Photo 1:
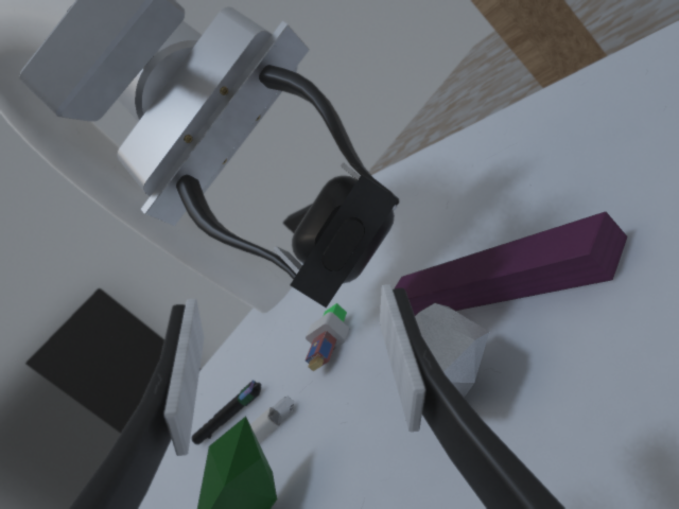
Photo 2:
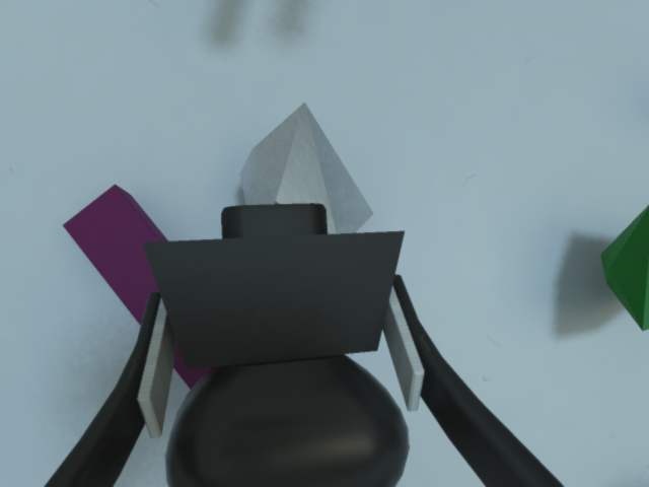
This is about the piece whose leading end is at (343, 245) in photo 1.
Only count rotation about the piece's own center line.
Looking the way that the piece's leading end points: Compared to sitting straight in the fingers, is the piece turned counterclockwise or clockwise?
clockwise
